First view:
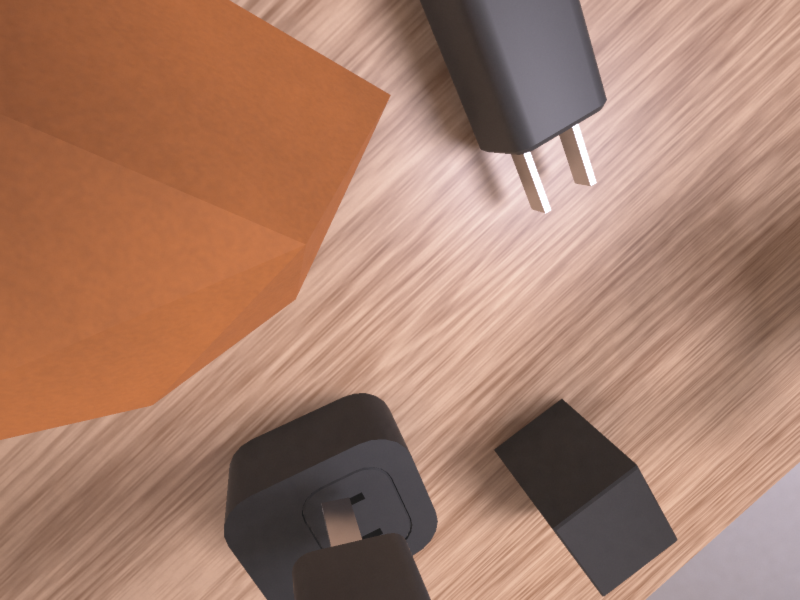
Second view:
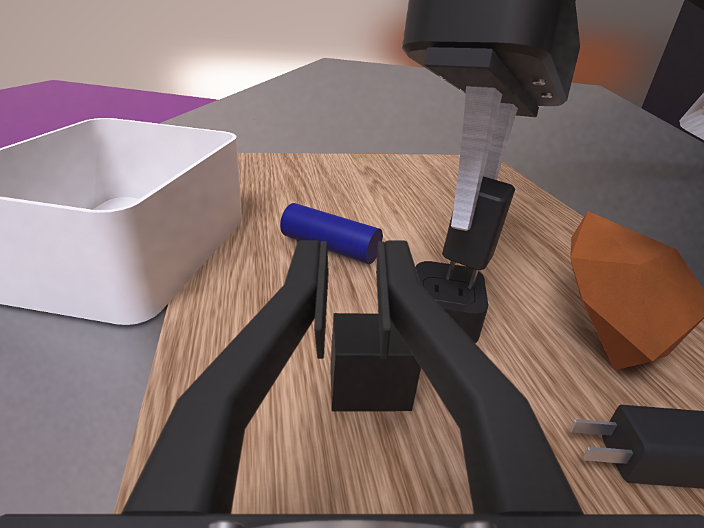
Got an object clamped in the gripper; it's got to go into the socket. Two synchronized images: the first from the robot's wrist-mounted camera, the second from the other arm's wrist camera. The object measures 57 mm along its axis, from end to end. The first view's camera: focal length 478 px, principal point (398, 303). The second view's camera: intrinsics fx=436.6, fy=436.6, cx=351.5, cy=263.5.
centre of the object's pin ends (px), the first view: (336, 524)
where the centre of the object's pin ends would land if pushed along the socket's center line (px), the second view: (458, 287)
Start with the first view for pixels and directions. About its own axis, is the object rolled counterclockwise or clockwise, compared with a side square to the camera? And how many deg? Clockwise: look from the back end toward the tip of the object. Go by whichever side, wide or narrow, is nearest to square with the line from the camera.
clockwise, 8.9°
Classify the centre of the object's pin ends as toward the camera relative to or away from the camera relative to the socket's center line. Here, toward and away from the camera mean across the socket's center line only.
toward
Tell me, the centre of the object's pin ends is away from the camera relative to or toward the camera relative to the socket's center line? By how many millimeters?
toward, 4.4 mm
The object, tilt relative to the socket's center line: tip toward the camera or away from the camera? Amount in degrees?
away, 2.5°
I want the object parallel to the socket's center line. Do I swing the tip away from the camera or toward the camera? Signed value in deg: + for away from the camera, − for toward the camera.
-2.5
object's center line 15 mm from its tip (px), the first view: (349, 576)
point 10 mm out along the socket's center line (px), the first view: (368, 552)
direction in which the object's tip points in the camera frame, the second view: [-0.10, 0.82, 0.56]
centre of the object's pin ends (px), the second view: (459, 281)
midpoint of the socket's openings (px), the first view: (359, 520)
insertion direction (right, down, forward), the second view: [-0.07, 0.85, 0.52]
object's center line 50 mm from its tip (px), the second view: (484, 198)
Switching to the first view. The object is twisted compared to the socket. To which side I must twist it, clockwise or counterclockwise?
Counterclockwise
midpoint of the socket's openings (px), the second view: (448, 290)
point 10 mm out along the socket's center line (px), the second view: (452, 274)
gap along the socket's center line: 3.6 mm
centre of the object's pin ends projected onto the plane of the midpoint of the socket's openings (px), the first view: (334, 513)
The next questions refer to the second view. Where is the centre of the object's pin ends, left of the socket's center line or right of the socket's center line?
right
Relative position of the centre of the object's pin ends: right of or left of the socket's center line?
right
